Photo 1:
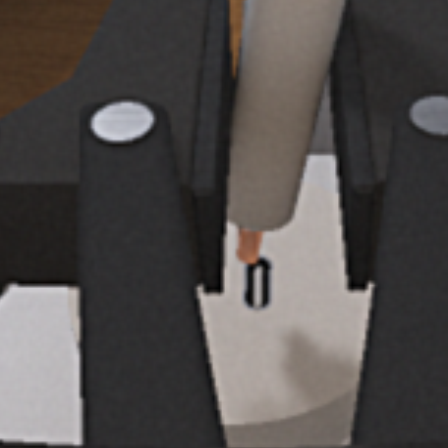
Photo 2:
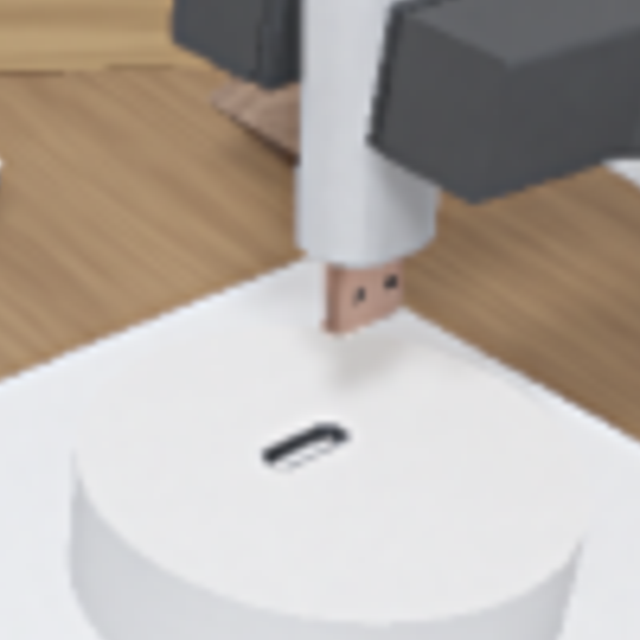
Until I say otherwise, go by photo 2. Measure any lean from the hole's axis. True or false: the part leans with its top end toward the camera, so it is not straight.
False

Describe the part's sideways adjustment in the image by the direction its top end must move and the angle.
Right, 5°

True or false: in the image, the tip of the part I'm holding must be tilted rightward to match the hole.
False

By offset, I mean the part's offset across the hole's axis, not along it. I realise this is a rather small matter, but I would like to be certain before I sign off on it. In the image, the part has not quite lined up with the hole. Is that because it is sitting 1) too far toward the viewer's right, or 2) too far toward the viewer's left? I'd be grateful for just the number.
1

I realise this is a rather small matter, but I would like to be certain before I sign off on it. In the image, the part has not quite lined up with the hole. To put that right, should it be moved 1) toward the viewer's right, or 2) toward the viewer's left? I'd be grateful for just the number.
2

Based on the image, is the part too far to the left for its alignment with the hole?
No

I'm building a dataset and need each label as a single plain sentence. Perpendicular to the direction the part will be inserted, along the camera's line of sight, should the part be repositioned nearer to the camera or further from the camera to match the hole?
It should be repositioned nearer to the camera.

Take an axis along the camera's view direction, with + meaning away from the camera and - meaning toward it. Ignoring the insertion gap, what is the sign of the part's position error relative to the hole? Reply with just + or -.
+

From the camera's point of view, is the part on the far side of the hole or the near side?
The far side
